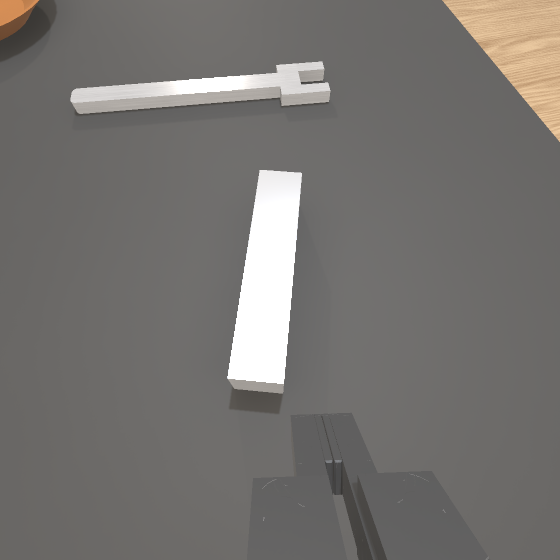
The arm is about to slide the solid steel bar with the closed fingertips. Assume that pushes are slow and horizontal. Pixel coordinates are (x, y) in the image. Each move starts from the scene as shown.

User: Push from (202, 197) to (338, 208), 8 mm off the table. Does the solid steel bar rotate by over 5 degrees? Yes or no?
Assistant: Yes

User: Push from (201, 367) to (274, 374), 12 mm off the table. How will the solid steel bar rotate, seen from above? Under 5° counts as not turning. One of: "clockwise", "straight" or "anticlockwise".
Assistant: anticlockwise

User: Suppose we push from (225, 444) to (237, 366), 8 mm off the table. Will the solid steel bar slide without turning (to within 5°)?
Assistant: Yes.

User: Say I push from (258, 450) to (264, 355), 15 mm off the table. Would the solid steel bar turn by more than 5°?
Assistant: No.

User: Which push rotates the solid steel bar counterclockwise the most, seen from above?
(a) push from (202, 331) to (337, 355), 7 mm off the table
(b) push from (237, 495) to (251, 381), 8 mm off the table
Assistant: (a)

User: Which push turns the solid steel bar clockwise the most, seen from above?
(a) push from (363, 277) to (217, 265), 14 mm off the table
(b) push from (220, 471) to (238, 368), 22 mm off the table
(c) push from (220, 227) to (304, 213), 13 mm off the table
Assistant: (c)
